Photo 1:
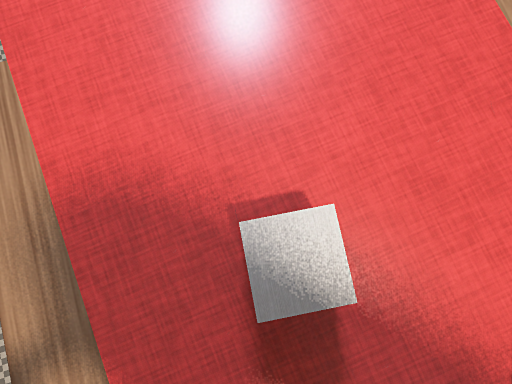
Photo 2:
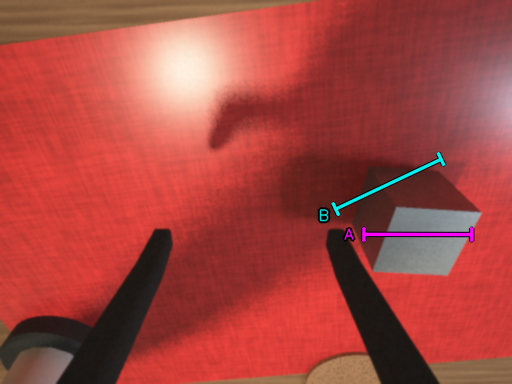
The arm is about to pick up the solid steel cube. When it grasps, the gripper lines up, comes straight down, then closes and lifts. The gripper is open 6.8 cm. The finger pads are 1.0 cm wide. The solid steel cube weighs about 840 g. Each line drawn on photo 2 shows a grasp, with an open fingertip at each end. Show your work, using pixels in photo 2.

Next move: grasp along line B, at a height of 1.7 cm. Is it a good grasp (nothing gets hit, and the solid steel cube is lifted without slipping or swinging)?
Open fingertips: [335, 209] and [441, 159]
Way in: clear.
The fingers overlap it by 3.1 cm from their tips.
They meet a corner or a slope.
That's too steep for friction to hold.
Answer: No
